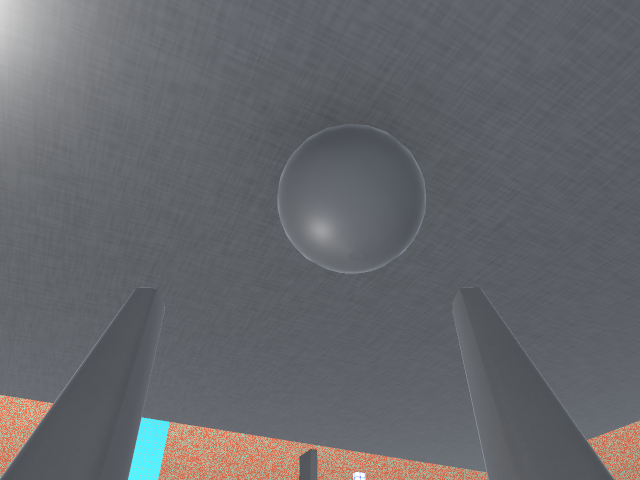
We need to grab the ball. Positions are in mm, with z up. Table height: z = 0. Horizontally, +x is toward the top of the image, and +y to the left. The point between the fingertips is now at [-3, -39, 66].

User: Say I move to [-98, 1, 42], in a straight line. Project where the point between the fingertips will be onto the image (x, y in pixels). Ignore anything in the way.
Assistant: [225, 374]

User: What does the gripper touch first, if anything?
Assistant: Nothing

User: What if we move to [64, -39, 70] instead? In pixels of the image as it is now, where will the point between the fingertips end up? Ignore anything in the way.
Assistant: [302, 80]

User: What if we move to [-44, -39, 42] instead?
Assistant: [311, 306]

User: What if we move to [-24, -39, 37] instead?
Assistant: [310, 263]

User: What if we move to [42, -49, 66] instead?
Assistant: [355, 168]

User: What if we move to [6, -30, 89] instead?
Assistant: [268, 360]

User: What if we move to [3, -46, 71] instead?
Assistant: [339, 299]
